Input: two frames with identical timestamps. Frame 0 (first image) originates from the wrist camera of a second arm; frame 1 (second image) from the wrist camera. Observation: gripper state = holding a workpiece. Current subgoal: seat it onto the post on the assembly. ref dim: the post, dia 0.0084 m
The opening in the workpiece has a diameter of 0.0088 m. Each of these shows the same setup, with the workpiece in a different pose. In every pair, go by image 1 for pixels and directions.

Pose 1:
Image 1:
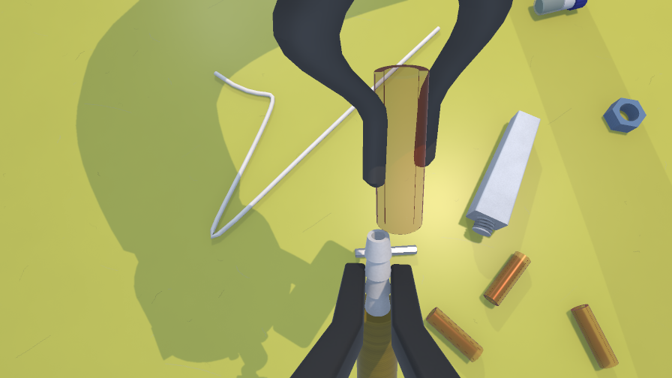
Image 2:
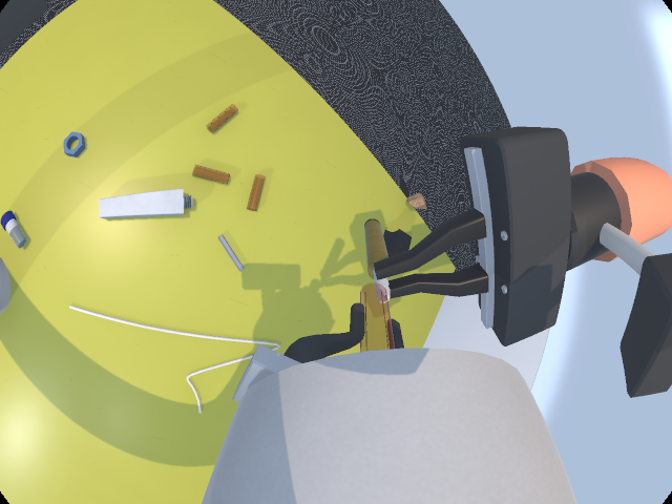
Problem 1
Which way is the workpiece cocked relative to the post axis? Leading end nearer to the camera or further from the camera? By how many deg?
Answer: 0°
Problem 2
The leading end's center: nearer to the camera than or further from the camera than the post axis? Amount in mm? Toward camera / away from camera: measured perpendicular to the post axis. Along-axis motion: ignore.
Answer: further, 4.3 mm
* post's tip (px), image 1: (378, 235)
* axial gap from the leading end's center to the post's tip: 2.3 mm

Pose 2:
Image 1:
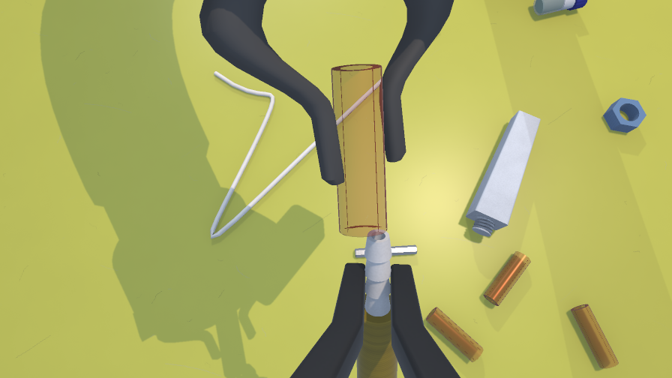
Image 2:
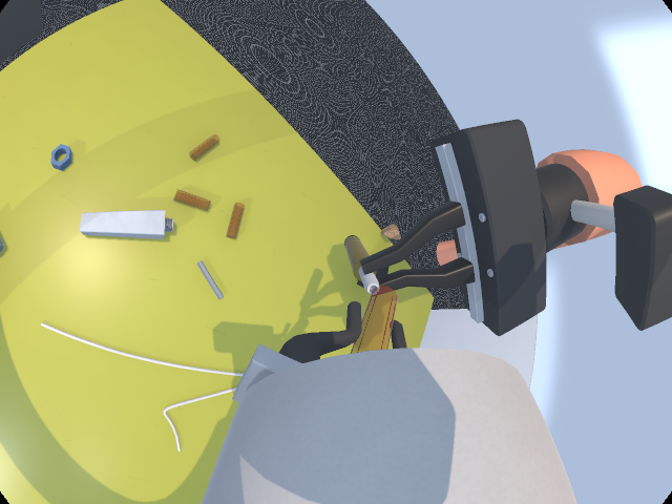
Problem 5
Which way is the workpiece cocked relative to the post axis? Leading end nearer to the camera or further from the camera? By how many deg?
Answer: nearer, 21°
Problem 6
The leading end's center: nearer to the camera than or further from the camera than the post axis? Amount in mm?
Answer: nearer, 3.7 mm
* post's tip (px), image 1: (378, 235)
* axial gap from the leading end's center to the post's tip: 4.4 mm

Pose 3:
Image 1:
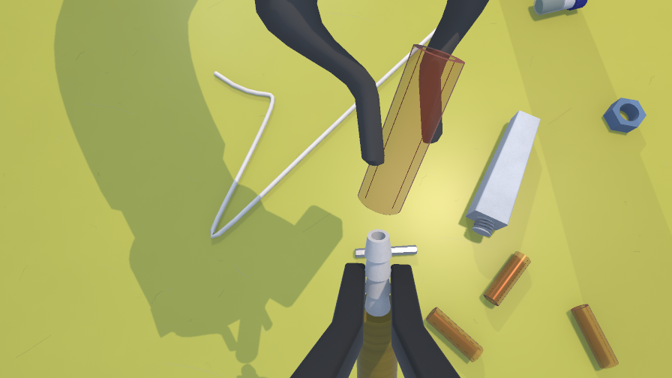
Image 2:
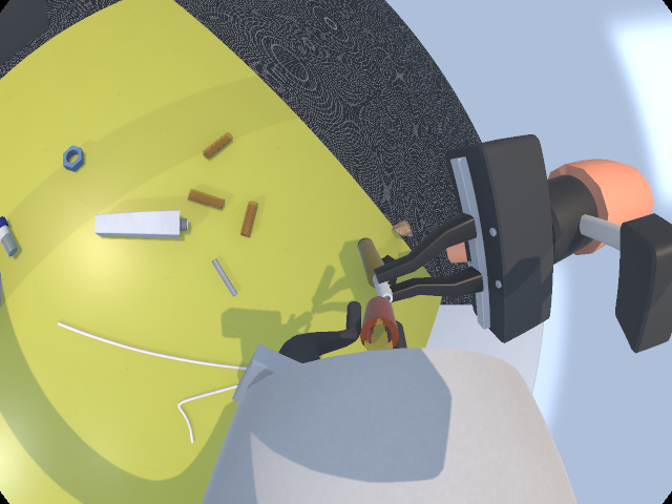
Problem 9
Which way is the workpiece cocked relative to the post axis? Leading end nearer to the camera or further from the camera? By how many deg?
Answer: nearer, 3°
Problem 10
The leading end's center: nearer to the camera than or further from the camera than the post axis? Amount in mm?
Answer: further, 5.8 mm
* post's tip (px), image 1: (378, 235)
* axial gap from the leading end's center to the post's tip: 8.1 mm

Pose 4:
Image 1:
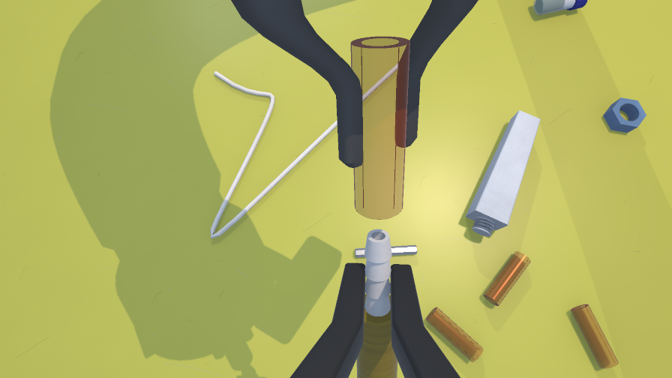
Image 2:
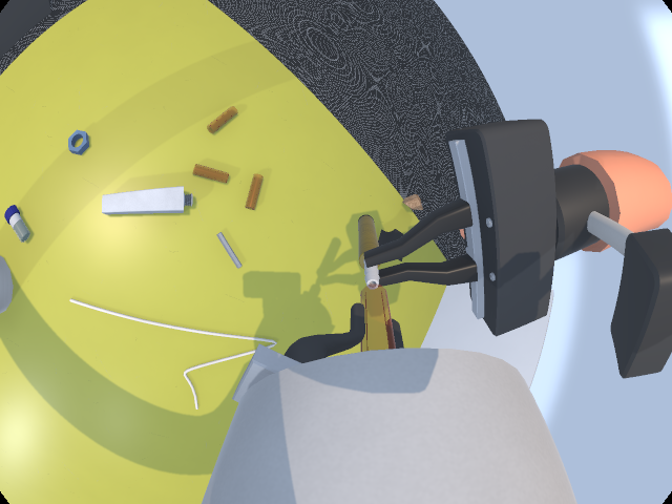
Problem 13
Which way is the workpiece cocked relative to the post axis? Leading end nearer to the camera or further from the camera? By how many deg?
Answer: 0°
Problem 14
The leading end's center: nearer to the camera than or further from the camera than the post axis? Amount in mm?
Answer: 0.0 mm
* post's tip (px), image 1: (378, 235)
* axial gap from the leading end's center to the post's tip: 10.3 mm

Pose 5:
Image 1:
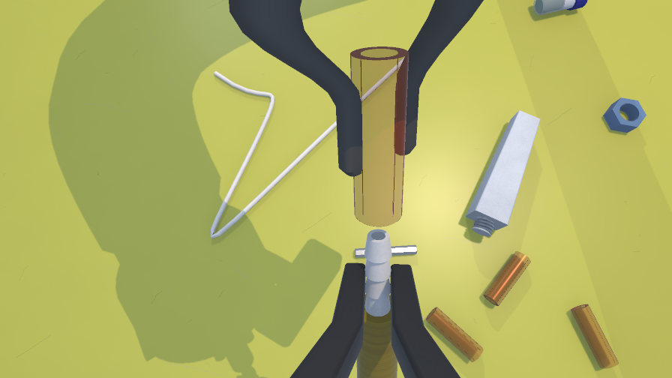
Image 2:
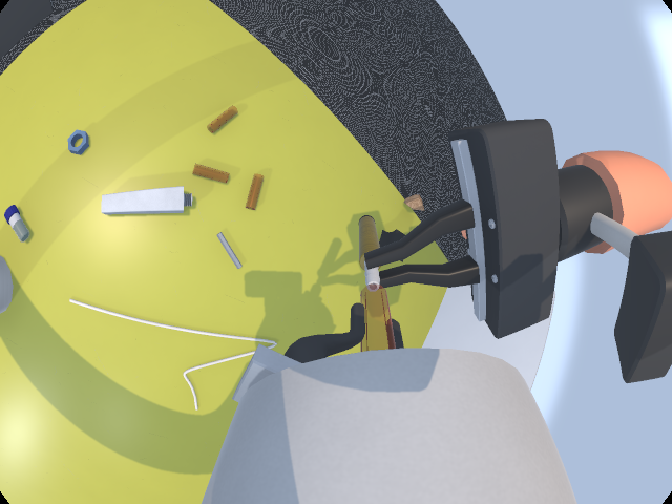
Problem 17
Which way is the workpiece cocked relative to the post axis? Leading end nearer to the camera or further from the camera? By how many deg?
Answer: 0°
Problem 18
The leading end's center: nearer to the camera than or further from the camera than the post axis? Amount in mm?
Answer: further, 0.1 mm
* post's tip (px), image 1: (378, 235)
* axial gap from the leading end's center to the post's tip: 7.9 mm
